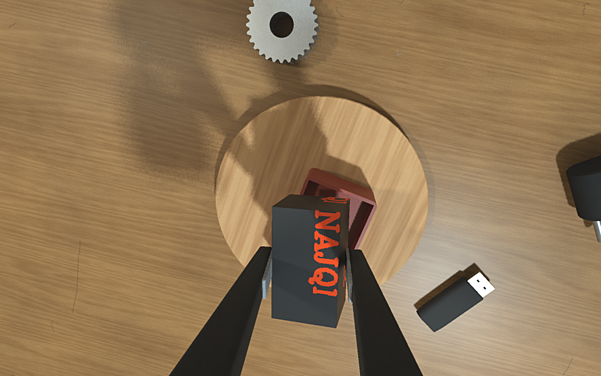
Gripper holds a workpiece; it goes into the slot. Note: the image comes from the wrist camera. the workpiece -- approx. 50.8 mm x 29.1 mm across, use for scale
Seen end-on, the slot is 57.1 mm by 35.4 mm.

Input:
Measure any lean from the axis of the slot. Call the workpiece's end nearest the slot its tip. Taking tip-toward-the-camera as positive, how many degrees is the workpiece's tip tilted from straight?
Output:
-3 degrees
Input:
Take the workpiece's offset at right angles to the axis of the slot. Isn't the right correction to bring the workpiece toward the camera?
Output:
No
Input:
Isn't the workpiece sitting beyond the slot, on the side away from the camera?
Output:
No
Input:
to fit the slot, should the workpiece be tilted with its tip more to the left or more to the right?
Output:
left
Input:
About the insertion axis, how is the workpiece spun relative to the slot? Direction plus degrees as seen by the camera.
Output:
CCW 20°
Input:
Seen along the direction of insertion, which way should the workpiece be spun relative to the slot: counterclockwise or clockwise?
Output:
It should be spun clockwise.
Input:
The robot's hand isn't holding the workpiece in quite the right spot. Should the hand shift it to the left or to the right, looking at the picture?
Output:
It should shift it to the right.
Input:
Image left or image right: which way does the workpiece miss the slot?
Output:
Image left
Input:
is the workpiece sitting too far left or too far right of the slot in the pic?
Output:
too far left
